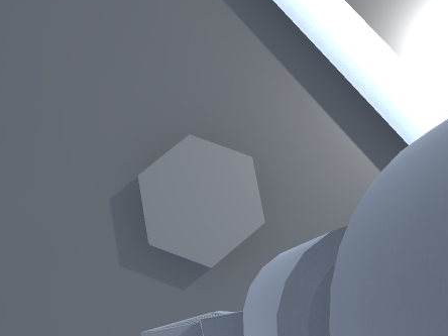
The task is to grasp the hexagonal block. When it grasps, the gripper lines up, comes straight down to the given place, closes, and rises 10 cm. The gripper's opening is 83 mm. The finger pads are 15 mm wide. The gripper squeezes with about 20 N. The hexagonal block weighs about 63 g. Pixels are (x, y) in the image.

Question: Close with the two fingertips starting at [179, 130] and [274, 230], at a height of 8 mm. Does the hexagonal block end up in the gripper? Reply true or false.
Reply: true
